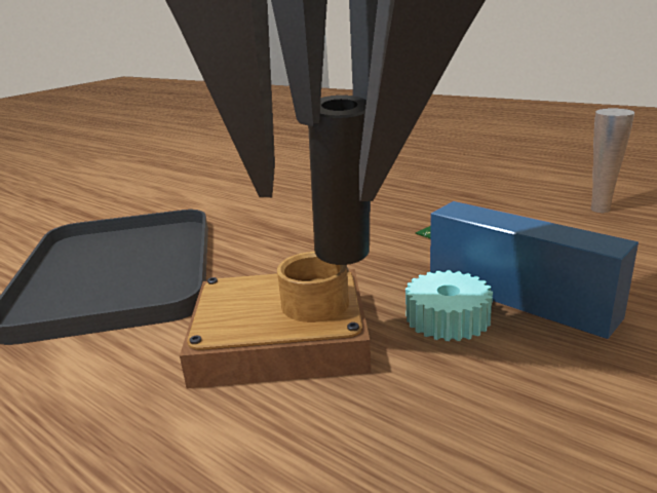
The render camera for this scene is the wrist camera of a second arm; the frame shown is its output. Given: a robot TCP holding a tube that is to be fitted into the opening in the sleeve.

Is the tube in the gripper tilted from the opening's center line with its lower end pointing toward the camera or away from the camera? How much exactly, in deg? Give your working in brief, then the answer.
Lower end at [341, 249]
50 mm back along its center line: [340, 170]
If it were straight, that would be at [336, 165]
The difference has a component of 3.9 px toward the camera
At about 0.55 px/mm, that's 3.9 / 0.55 = 7.1 mm
Its top leans asin(7.1 / 50) = 8° that way, so its lower end points away from the camera
Answer: Away, 8 deg
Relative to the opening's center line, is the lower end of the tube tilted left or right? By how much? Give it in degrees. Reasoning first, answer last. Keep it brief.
Lower end at [341, 249]
50 mm back along its center line: [340, 170]
If it were straight, that would be at [336, 165]
The difference has a component of 3.0 px right
At about 1.87 px/mm, that's 3.0 / 1.87 = 1.6 mm
Its top leans asin(1.6 / 50) = 2° that way, so its lower end points left
Answer: Left, 2 deg
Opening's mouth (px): [312, 266]
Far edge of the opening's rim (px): [311, 254]
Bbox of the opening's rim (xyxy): [284, 254, 340, 279]
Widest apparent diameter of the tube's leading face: 55 px
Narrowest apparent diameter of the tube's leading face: 30 px
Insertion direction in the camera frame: [0.07, 0.90, 0.42]
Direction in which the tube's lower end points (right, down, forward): [0.03, 0.84, 0.55]
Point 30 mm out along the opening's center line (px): [307, 219]
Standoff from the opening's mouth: 9.9 mm
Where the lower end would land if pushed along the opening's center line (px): [342, 264]
